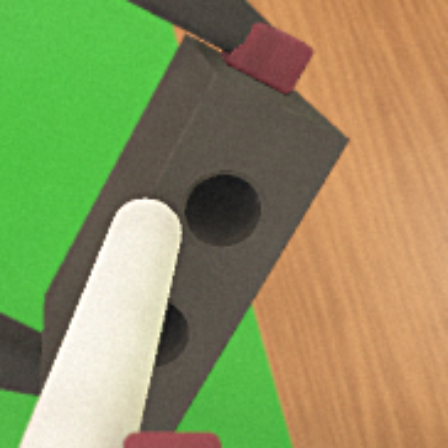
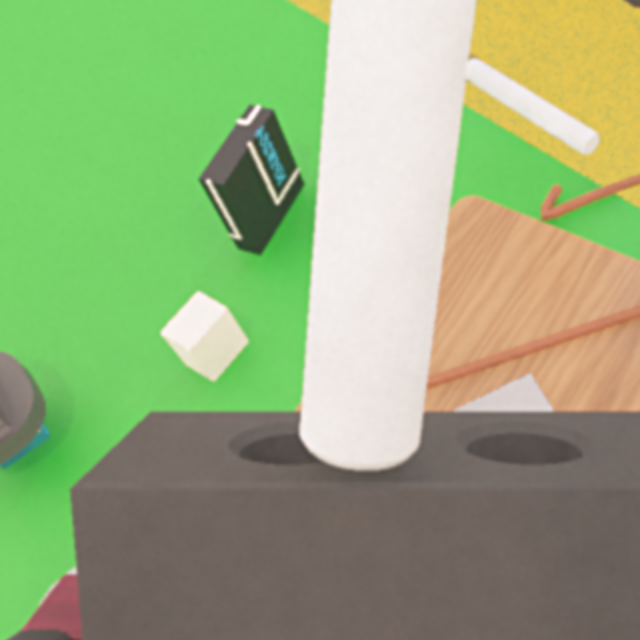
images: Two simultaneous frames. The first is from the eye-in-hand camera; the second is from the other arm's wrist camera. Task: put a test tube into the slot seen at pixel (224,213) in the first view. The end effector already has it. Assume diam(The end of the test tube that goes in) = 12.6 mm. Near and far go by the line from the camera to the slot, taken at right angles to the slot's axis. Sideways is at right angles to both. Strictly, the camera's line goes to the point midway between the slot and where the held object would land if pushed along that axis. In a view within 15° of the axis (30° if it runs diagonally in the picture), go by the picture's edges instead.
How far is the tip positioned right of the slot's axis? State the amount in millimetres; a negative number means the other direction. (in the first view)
-14.2
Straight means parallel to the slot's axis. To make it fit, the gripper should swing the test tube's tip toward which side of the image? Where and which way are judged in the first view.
Left
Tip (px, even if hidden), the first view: (146, 230)
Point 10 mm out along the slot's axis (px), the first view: (232, 230)
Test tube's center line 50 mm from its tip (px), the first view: (107, 357)
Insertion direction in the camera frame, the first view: [0.02, -0.27, 0.96]
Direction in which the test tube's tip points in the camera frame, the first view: [0.20, -0.29, 0.94]
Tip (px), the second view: (359, 442)
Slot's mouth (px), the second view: (297, 441)
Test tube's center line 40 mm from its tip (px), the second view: (398, 51)
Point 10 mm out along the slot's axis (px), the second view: (295, 361)
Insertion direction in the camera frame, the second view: [0.00, 0.98, 0.20]
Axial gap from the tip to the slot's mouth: 3.9 mm
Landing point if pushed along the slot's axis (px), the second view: (359, 476)
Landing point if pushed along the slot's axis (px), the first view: (145, 223)
